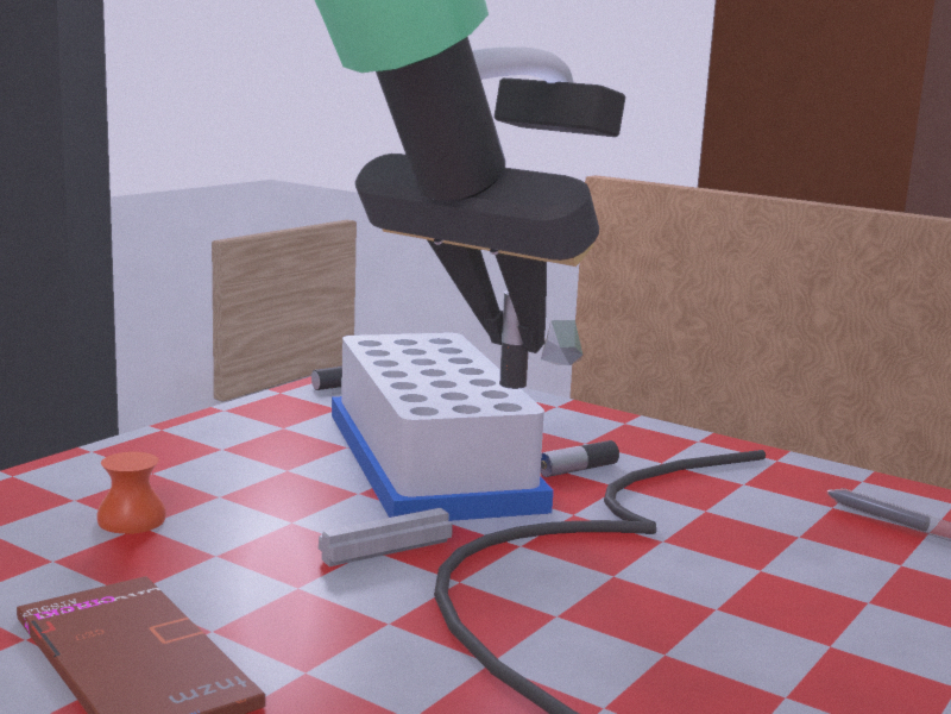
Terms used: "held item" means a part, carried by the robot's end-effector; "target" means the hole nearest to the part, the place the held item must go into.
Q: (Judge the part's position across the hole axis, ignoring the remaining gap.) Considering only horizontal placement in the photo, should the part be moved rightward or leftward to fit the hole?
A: It should be moved leftward.
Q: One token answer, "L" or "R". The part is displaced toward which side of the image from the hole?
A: R
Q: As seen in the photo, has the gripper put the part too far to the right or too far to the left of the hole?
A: It has put it too far to the right.
